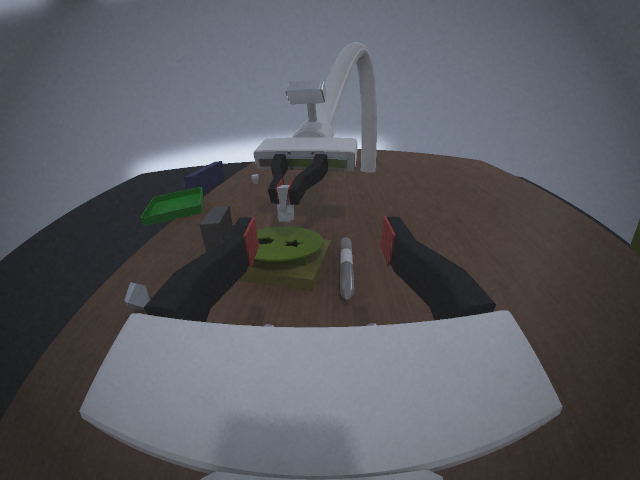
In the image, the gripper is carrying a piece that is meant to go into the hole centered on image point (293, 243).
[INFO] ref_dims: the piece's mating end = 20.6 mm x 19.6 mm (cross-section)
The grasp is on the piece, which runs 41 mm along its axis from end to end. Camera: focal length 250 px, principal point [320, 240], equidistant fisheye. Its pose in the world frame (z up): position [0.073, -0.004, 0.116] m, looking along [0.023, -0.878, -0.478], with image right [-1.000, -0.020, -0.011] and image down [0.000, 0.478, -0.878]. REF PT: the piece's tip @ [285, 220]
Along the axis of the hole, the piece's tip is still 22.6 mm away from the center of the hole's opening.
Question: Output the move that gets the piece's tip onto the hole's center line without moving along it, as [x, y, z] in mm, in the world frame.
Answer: [-11.0, 17.9, 2.0]

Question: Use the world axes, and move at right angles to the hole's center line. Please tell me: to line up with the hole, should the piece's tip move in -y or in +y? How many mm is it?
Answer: Can't tell exactly from this view: somewhere between 12 mm +y and 25 mm +y. I'd look again from closer, or from another side.

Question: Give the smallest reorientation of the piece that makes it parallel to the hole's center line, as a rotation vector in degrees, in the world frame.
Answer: [-3, -1, 0]

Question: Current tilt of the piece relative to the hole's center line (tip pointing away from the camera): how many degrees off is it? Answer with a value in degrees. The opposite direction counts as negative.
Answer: -3

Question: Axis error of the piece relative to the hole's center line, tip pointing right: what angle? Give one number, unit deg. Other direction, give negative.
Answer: +1

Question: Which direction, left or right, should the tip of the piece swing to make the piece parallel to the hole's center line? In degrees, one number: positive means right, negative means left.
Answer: -1

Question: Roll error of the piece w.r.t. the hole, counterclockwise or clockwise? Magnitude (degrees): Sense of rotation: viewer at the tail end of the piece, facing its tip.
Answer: Can't tell exactly from this view: probably between 15° clockwise and 13° counterclockwise. I'd look again from closer, or from another side.

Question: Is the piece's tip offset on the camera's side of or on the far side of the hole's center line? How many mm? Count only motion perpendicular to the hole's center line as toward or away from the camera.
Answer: Hard to tell from this view: probably between 16 mm to the far side and 29 mm to the far side. I'd look again from closer, or from another side.

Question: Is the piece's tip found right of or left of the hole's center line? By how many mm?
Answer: 8 mm left
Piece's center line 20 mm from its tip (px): [284, 203]
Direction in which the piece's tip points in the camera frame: [0.00, 0.95, 0.32]
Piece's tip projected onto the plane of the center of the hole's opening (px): [286, 237]
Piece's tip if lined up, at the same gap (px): [292, 224]
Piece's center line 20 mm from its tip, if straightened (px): [285, 204]
